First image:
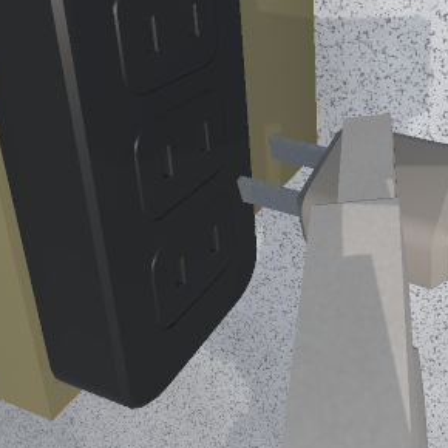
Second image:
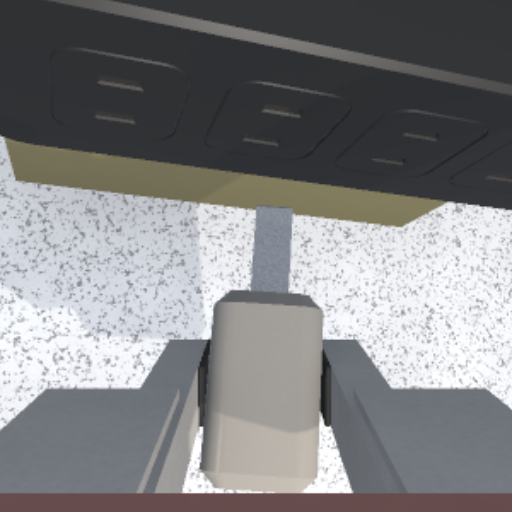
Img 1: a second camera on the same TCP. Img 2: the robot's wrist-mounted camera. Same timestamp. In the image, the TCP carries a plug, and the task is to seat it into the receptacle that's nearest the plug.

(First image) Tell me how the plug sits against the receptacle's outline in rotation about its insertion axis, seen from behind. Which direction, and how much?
Counterclockwise, 17 degrees
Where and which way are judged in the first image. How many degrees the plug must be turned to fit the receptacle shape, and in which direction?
17° clockwise
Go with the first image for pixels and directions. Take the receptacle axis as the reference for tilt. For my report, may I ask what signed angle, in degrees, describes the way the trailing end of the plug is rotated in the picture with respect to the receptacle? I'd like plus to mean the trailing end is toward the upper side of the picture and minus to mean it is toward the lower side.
-2°
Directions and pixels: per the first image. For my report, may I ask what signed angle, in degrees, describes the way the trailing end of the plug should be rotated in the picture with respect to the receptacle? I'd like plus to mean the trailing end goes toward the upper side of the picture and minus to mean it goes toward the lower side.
+2°
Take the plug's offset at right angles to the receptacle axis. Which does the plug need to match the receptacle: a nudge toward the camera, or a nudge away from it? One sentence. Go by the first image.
It needs a nudge away from the camera.
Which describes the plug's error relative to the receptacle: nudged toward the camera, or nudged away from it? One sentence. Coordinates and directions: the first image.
It's nudged toward the camera.
